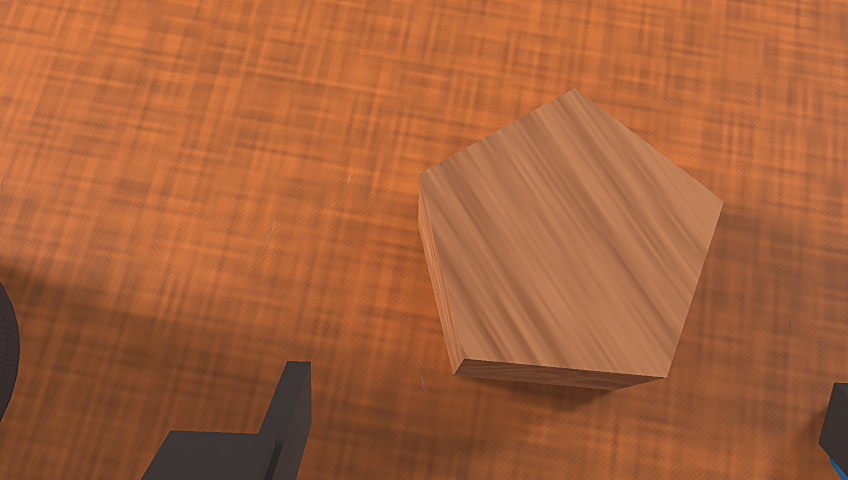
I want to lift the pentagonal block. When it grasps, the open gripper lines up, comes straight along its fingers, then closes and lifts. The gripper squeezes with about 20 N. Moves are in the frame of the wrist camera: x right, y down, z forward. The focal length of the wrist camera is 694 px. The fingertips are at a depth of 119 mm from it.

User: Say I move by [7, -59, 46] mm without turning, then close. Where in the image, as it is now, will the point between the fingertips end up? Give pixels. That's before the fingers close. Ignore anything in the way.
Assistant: [556, 110]

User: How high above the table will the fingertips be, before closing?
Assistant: 55 mm

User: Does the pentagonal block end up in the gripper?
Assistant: No
